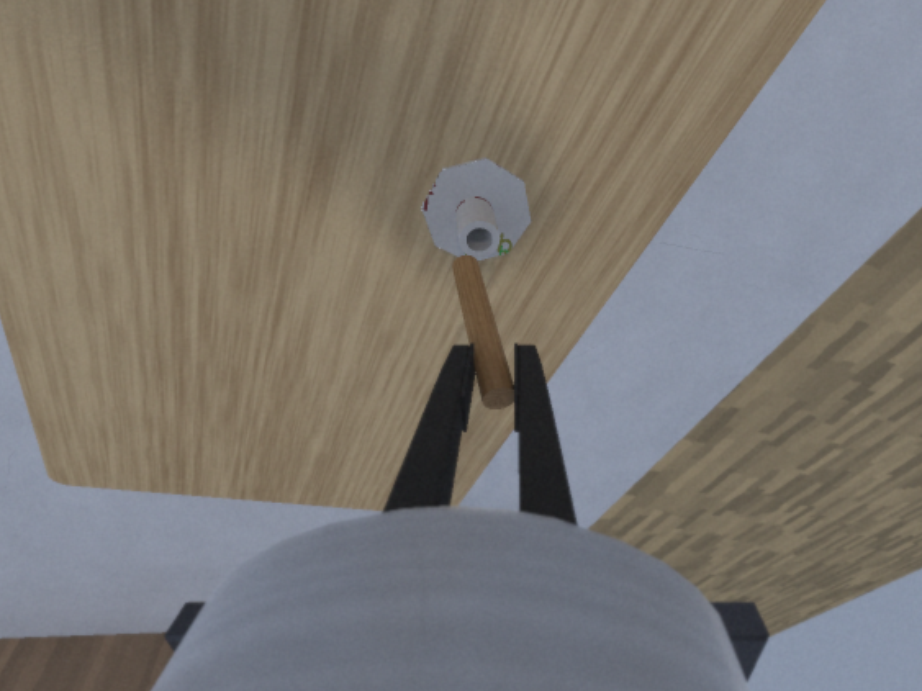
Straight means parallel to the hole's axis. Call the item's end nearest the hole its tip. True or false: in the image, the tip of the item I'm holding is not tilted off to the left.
False

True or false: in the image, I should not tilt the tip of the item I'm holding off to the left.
True

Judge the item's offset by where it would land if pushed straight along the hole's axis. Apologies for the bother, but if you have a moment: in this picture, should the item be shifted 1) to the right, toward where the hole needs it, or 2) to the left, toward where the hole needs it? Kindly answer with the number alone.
1

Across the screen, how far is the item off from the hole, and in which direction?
8.0 mm to the left

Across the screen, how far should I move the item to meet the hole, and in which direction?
8.0 mm to the right

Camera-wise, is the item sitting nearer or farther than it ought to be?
nearer

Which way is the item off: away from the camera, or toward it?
toward

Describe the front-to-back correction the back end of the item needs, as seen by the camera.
Leaning toward the camera

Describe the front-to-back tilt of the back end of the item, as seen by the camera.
Leaning away from the camera

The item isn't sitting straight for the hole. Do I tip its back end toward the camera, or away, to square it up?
Toward
